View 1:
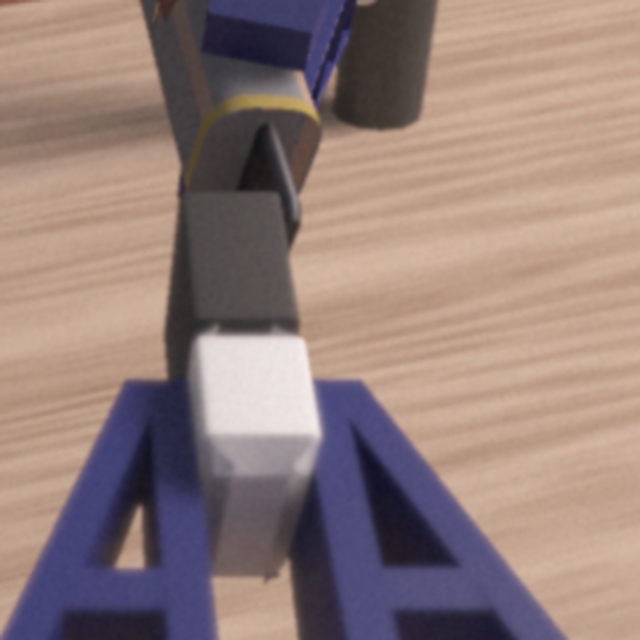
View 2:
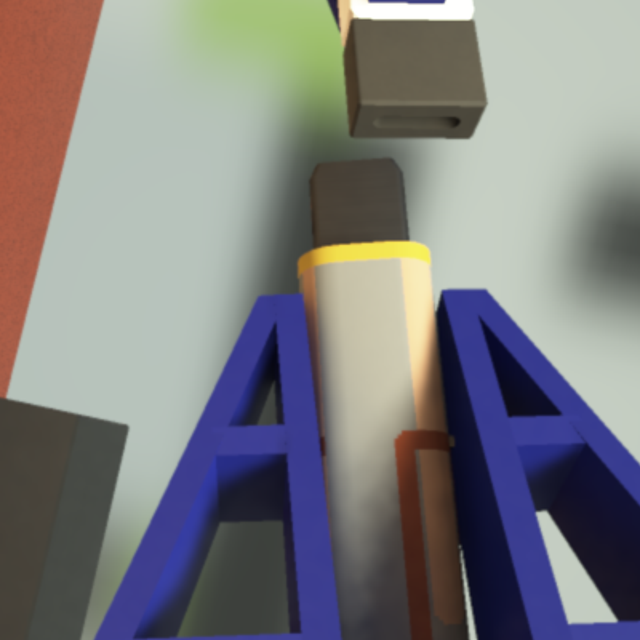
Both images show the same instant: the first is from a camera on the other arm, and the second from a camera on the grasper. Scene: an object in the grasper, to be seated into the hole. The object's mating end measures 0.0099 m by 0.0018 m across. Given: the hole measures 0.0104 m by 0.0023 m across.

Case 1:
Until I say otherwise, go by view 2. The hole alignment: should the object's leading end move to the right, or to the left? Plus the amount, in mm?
7 mm right
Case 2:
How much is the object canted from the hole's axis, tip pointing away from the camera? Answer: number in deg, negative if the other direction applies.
-5.8
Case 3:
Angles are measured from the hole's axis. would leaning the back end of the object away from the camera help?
no
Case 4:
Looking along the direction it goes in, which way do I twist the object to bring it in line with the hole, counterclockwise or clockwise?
Twist it 8.2° clockwise.
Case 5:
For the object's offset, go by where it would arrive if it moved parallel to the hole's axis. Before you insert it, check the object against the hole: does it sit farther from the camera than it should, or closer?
Closer
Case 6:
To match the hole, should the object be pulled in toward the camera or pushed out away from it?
Pushed out
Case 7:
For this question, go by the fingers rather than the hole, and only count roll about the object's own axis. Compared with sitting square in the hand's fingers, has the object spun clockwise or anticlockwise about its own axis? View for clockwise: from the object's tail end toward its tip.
anticlockwise
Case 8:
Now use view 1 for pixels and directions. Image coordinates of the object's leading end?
[280, 255]
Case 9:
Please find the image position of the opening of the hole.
[217, 265]
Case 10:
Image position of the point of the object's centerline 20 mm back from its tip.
[236, 106]
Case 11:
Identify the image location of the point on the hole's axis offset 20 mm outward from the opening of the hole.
[197, 99]
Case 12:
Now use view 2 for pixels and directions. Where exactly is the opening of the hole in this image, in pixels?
[417, 122]
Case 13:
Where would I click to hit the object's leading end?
[354, 163]
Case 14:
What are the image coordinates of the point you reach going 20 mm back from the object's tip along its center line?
[369, 343]
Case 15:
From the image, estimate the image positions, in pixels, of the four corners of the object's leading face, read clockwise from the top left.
[316, 163], [393, 157], [392, 164], [316, 169]
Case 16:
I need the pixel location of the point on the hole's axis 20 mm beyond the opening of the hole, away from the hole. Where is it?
[435, 272]
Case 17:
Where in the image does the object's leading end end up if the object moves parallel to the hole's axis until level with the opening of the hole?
[347, 80]
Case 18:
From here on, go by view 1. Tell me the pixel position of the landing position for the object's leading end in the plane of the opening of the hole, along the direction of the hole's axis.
[296, 349]
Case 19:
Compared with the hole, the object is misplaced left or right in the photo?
Right
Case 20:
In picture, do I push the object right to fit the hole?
No
